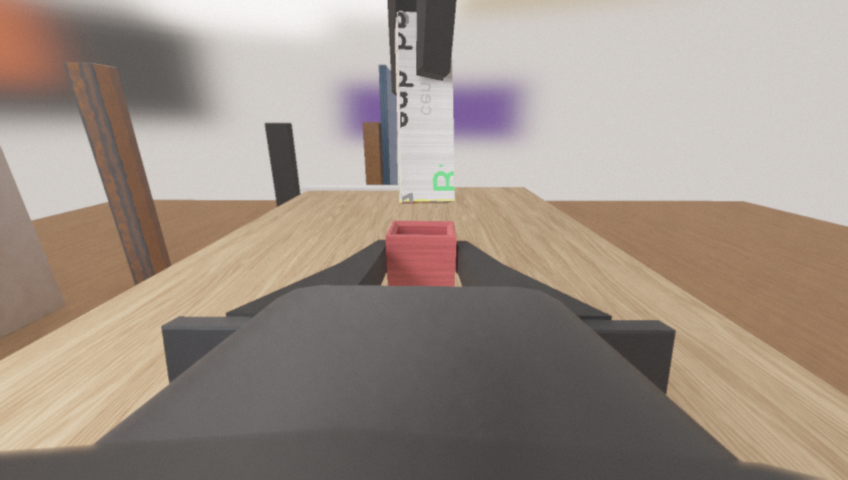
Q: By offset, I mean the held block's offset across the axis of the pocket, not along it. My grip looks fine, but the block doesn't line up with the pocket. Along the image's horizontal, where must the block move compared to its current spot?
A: To the left of it.
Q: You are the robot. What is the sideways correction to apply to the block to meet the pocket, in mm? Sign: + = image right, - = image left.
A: -1.9 mm
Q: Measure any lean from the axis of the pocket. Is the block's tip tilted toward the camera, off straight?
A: Yes.
